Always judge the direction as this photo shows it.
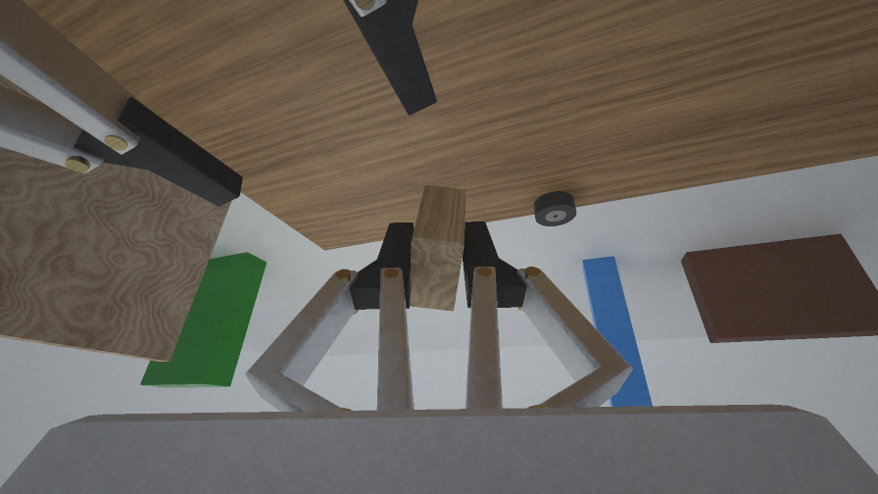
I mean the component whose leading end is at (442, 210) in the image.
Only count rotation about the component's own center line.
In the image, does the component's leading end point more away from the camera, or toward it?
toward

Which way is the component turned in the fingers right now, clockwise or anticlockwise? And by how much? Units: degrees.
clockwise, 5°
